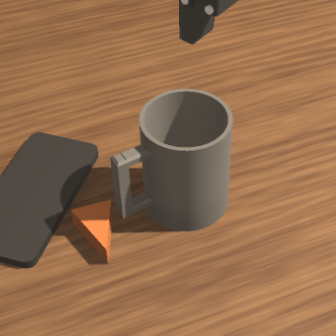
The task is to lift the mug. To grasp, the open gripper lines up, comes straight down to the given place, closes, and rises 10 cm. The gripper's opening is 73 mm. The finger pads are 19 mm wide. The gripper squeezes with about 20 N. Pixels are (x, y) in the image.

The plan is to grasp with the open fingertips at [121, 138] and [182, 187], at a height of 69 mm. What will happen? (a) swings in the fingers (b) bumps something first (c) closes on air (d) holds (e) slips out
d
